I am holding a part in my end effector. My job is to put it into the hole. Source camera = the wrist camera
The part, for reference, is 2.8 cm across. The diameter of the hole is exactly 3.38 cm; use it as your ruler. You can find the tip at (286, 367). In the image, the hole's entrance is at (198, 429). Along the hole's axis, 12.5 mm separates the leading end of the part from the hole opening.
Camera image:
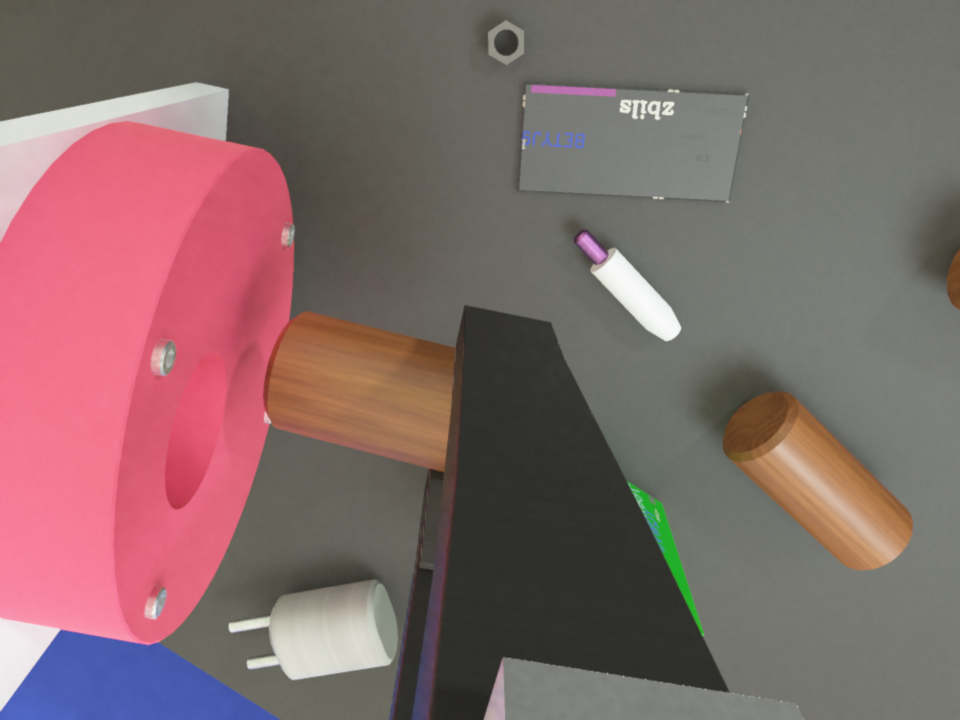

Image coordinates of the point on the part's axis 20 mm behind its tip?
(368, 388)
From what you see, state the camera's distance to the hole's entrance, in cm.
16.9 cm
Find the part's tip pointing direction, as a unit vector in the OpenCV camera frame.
[-0.97, -0.24, 0.10]
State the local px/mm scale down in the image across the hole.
4.8
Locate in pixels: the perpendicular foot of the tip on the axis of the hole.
(257, 440)
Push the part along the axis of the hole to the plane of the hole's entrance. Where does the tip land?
(232, 357)
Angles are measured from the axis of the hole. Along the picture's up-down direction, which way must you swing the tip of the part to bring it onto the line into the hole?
Downward
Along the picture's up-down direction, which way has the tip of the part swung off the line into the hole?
Upward
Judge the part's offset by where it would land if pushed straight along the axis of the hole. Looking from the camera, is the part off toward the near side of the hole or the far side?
Far side
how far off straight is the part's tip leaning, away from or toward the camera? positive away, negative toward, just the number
+8°
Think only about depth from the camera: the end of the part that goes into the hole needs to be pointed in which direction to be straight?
Toward the camera
